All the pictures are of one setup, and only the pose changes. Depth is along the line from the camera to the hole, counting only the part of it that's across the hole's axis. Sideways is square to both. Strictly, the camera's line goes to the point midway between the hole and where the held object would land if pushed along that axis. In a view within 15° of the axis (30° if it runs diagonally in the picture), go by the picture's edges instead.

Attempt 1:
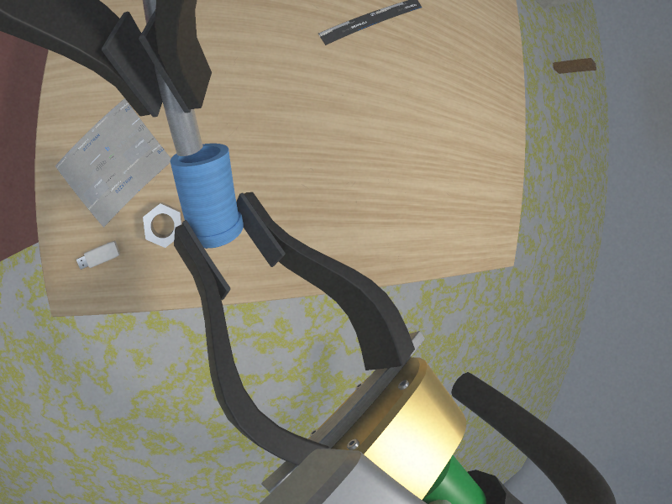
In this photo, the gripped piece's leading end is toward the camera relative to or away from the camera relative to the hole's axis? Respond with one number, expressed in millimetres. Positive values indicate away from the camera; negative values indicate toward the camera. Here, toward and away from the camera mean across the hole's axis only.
-10.7
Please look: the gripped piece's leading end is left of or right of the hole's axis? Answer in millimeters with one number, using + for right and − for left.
-3.2

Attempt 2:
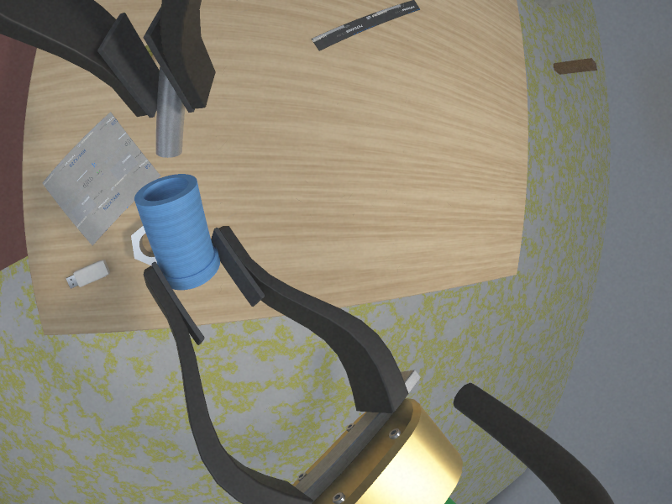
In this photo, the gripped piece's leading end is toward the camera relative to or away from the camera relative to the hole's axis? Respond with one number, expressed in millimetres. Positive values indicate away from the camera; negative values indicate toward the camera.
5.5
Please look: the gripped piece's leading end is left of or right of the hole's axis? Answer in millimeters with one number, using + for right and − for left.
4.4

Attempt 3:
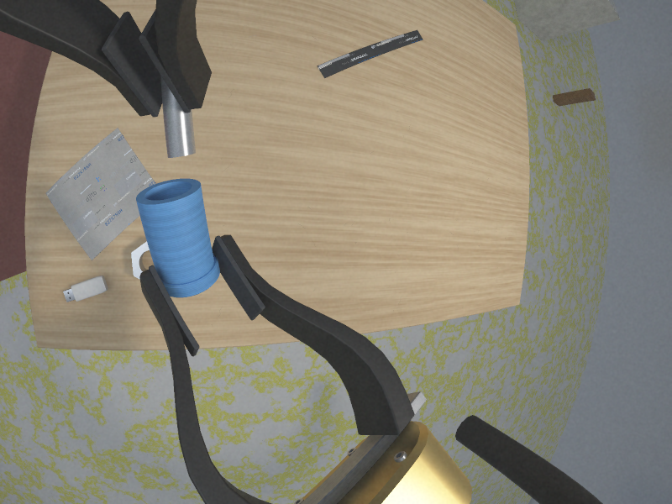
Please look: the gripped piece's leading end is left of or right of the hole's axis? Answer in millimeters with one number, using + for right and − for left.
6.6

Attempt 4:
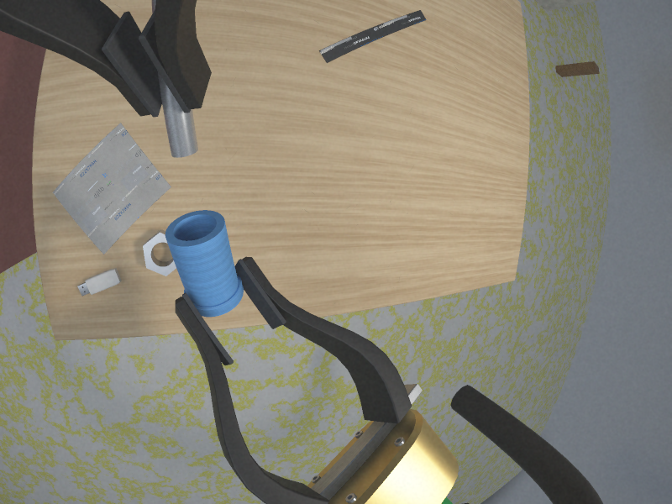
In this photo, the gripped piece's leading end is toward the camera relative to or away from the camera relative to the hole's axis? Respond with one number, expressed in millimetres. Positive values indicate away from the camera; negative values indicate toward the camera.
4.8
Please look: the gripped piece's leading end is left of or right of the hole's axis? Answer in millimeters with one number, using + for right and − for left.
2.6

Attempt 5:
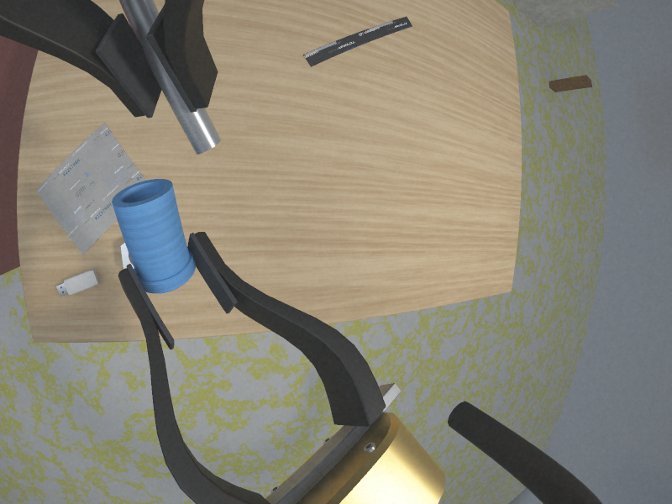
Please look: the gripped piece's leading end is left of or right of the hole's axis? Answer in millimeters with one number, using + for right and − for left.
26.4

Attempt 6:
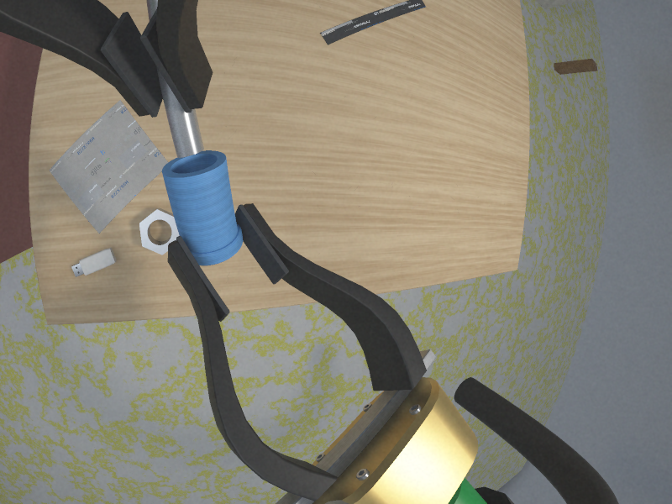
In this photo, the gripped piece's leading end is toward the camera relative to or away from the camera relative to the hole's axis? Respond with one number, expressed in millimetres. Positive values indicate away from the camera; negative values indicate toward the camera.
-2.7
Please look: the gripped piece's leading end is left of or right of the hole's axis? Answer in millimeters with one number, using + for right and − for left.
-0.4

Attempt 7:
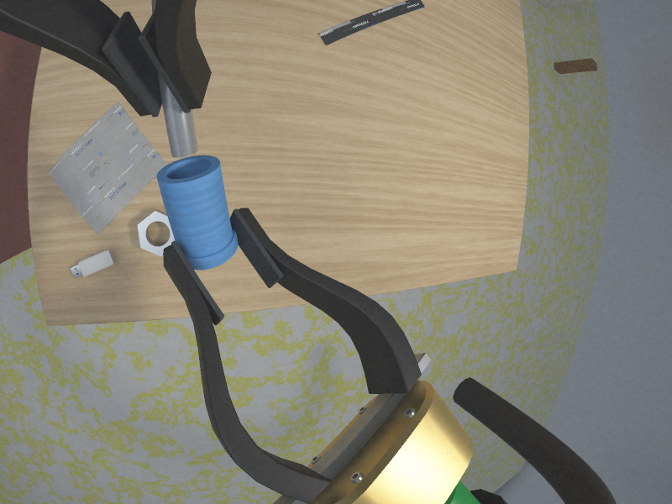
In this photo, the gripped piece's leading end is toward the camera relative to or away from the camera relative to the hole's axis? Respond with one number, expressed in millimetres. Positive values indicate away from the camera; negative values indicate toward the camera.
0.0
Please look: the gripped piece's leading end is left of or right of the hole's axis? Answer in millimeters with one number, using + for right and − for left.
0.0
